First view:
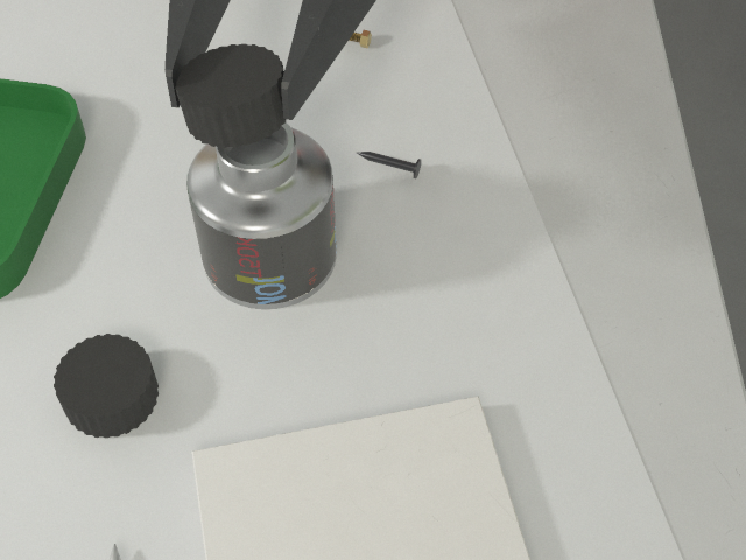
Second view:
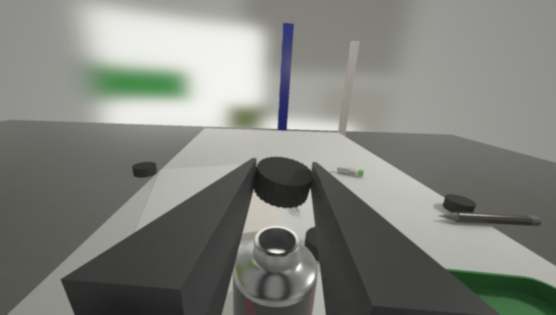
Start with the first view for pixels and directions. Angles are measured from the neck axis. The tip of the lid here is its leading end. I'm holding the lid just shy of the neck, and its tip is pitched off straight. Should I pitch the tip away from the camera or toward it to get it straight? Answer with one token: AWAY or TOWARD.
AWAY
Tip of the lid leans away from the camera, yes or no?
No
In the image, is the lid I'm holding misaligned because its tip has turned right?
Yes
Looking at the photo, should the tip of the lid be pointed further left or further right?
It should be pointed further left.
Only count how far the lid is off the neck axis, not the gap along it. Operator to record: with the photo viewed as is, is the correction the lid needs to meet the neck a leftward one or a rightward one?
Rightward
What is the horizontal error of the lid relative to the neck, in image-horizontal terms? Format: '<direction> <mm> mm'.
left 4.6 mm
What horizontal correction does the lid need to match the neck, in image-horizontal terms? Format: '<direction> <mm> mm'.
right 4.6 mm
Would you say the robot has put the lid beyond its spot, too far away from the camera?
No
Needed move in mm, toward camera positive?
-13.8 mm
